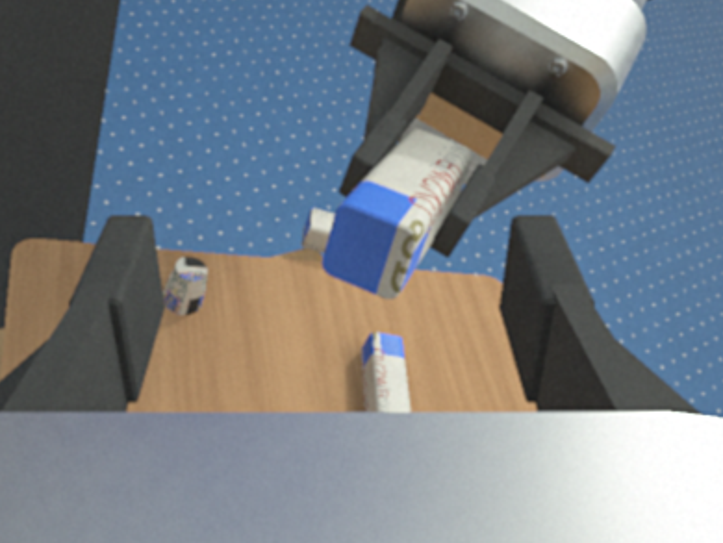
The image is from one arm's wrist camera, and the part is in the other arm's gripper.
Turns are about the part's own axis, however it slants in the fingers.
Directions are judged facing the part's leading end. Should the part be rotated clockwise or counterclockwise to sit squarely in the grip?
clockwise

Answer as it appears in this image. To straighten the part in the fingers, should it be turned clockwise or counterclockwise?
clockwise

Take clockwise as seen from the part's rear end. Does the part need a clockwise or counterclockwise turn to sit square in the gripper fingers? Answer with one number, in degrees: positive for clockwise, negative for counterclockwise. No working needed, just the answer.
-10
